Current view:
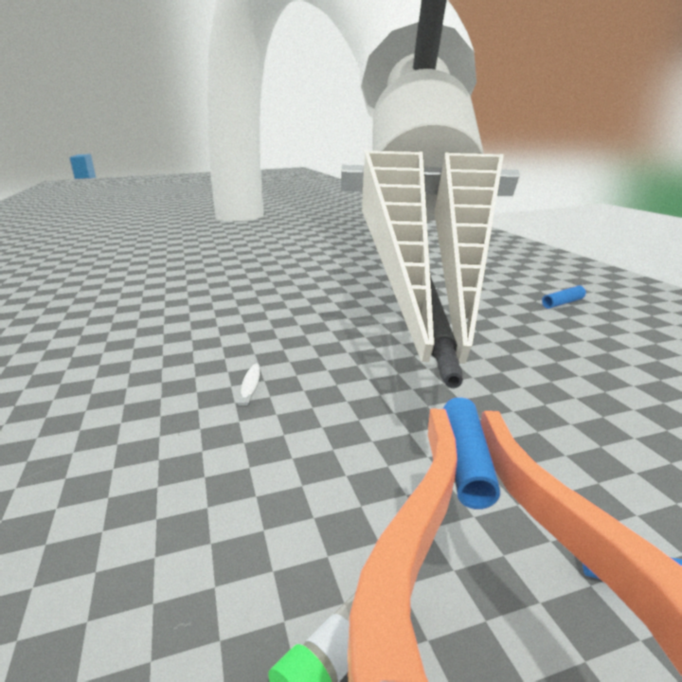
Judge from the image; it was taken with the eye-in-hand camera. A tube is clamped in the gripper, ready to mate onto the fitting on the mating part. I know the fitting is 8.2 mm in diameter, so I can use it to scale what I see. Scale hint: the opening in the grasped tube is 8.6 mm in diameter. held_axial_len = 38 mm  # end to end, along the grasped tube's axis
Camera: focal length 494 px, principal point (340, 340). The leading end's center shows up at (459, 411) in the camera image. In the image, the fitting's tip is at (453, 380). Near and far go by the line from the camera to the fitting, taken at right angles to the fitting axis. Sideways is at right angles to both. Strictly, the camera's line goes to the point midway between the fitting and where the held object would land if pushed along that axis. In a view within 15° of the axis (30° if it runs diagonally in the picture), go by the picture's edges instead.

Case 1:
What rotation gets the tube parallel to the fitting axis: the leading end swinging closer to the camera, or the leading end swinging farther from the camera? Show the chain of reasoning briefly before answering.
If it were straight, the tube would be seen about 35° from end-on
It's seen about 33° from end-on
Its rear end leans 35 - 33 = 2° closer to the camera, so its leading end points farther from the camera
Answer: Closer
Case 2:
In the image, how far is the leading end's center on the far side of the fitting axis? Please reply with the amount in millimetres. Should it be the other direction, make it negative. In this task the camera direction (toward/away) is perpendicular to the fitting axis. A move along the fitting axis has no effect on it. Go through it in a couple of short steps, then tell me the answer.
Leading end at (459, 411), fitting at (453, 380)
Gap along the axis ≈ 13.4 mm
Pushed straight on, it lands at (452, 389)
Its miss has a component of 8.1 px farther from the camera
Scale that way ≈ 2.46 px/mm
Offset = 8.1 / 2.46 = 3.3 mm
Answer: 3.3
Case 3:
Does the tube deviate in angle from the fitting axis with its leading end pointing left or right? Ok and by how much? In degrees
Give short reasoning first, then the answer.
Leading end at (459, 411)
30 mm back along its center line: (473, 471)
If it were straight, that would be at (478, 473)
The difference has a component of 4.0 px left
At about 3.78 px/mm, that's 4.0 / 3.78 = 1.1 mm
Its rear end leans asin(1.1 / 30) = 2° that way, so its leading end points right
Answer: 2 degrees right
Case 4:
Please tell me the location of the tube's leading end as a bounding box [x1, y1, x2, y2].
[442, 396, 476, 425]
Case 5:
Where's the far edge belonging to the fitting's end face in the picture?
(456, 388)
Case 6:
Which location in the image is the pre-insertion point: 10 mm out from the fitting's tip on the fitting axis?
(458, 396)
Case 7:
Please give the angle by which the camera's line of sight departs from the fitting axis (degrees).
32
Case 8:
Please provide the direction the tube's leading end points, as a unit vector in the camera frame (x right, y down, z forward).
[0.09, -0.41, 0.91]
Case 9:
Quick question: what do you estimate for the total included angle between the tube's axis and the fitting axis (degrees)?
3
